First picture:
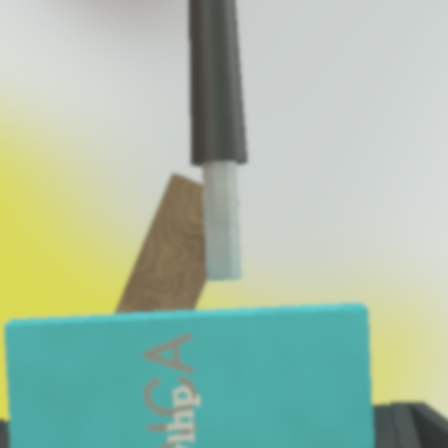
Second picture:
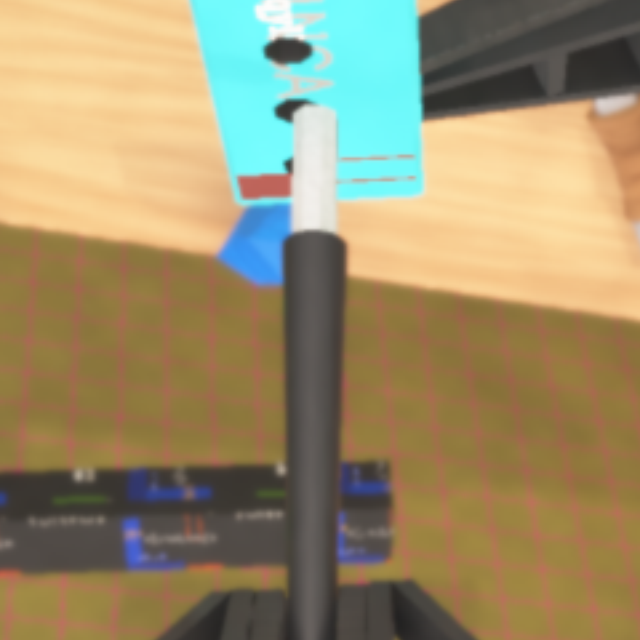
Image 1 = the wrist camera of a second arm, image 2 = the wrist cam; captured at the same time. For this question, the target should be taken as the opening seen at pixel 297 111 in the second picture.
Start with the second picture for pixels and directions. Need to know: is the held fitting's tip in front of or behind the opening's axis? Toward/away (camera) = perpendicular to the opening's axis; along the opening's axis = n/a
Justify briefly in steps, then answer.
The second picture: tip at (315, 115), opening at (297, 111)
The first picture: tip at (224, 279), opening at (182, 311)
Let g be the gap along the axis, d the offset away from the second picture's camera, and s the offset to the right in the second picture
s ≈ 1.5 mm
In the second picture it looks 0.4 mm out along the axis: 0.87 g + 0.5 d = 0.4
In the first picture it looks 4.3 mm across the axis (right is positive): -0.99 d - 0.13 s = 4.3
Solving: g = 3.1 mm, d = -4.5 mm
Answer: in front
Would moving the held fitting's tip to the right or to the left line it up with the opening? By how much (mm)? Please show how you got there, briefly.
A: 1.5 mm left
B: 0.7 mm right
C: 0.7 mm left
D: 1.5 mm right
Tip at (315, 115), opening at (297, 111)
Gap along the axis ≈ 3.1 mm
Pushed straight in, it lands at (314, 81)
Its miss has a component of 18.2 px to the right
Scale that way ≈ 12.08 px/mm
Offset = 18.2 / 12.08 = 1.5 mm
Answer: A
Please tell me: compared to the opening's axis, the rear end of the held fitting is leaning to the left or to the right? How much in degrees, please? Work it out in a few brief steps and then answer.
Tip at (315, 115)
30 mm back along its center line: (313, 462)
If it were straight, that would be at (324, 462)
The difference has a component of 11.3 px to the left
At about 12.93 px/mm, that's 11.3 / 12.93 = 0.9 mm
Its rear end leans asin(0.9 / 30) = 2° that way, so its tip points to the right
Answer: 2° left
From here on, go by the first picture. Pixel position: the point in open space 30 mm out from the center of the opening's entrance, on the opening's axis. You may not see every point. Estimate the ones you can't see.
(168, 15)
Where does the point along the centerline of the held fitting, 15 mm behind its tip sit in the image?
(217, 130)
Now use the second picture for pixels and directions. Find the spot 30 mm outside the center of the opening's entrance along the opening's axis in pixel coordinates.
(304, 446)
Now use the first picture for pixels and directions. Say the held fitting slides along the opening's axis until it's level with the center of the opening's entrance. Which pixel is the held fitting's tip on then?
(225, 309)
